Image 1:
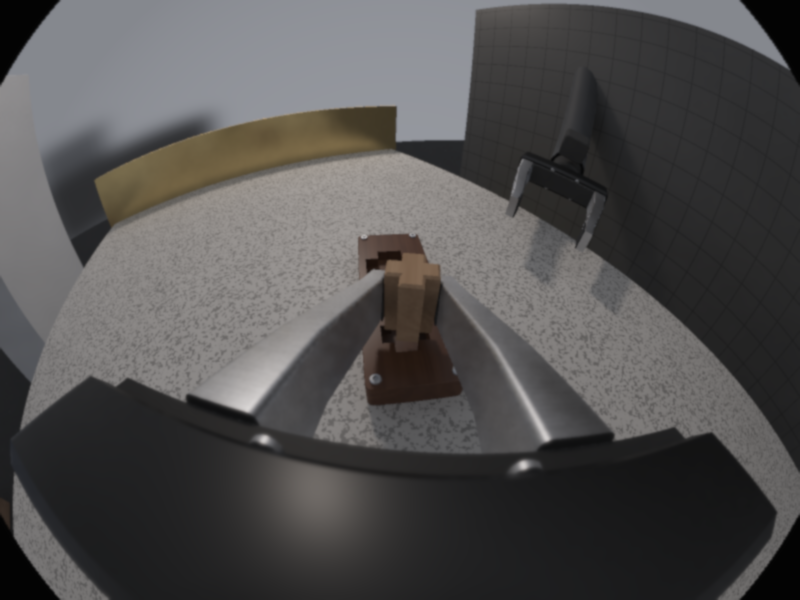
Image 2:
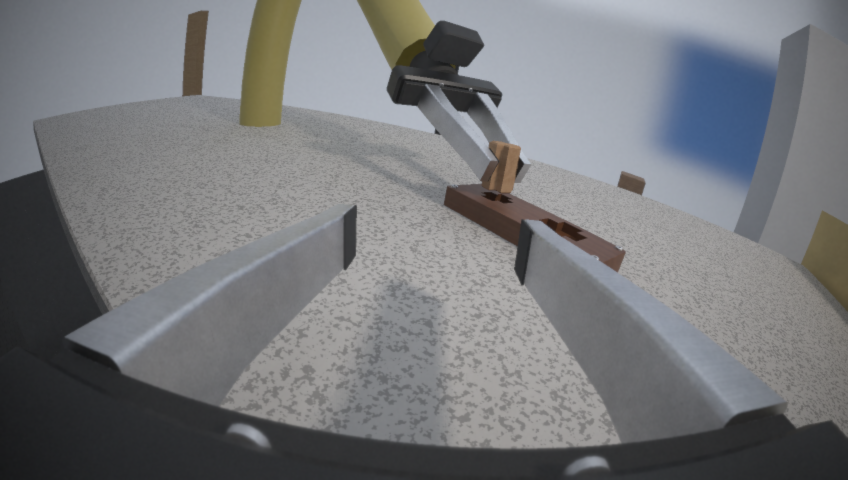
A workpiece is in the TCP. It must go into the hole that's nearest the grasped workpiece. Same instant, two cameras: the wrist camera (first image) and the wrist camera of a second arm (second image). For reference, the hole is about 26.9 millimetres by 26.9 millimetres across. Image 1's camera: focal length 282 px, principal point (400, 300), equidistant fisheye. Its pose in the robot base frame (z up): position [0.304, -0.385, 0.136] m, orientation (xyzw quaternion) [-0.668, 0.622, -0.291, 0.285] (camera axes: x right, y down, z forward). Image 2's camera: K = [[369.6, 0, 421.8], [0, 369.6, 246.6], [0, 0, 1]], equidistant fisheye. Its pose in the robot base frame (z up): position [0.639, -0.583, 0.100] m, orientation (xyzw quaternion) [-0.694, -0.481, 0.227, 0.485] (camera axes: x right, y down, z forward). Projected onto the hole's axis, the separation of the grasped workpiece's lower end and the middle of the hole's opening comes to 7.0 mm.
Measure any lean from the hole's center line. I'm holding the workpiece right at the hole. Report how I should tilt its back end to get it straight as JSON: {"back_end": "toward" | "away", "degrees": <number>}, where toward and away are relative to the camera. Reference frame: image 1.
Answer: {"back_end": "away", "degrees": 2.4}

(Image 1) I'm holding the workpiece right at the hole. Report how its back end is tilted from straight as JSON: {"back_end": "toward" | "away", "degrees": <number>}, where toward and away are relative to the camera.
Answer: {"back_end": "toward", "degrees": 2.4}

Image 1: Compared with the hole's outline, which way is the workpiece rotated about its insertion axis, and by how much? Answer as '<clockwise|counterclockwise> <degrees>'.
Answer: clockwise 12.6

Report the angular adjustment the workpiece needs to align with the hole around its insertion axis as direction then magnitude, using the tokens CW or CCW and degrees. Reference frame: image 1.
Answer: CCW 12.6

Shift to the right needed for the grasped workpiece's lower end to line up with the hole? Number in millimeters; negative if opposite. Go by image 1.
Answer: -1.7

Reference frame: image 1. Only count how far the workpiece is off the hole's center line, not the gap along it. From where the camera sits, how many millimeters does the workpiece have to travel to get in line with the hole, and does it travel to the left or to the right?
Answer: 1.7 mm, to the left
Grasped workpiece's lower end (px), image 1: (408, 324)
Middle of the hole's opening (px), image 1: (404, 332)
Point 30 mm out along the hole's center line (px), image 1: (407, 291)
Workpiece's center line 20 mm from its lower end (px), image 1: (410, 298)
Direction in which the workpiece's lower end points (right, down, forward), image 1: [-0.03, 0.71, 0.70]
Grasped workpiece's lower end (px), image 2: (497, 189)
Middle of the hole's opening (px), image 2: (497, 197)
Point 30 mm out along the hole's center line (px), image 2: (504, 163)
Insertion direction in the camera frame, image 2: [-0.15, 0.89, 0.43]
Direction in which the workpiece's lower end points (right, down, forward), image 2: [-0.13, 0.91, 0.39]
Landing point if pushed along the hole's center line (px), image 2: (495, 197)
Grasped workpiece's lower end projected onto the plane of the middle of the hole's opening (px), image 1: (407, 333)

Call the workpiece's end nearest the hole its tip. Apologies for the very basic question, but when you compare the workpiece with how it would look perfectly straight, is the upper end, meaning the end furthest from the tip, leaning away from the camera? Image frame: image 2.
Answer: Yes
